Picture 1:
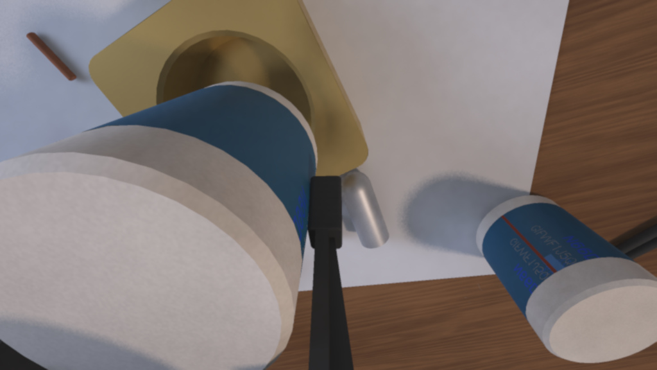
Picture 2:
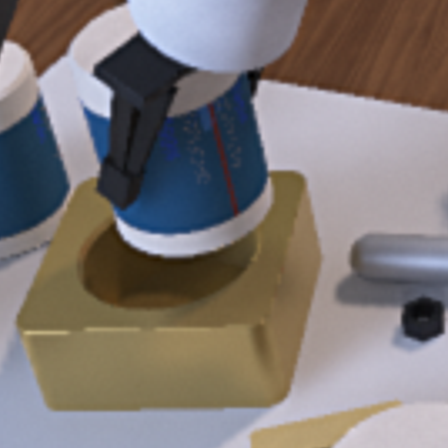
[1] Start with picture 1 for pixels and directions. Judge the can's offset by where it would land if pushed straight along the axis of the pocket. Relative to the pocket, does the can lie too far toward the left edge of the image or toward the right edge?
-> It lies too far toward the right edge.
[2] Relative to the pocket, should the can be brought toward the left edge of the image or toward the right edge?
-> It should be brought toward the left edge.
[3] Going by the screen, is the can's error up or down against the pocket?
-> The error is down on the screen.
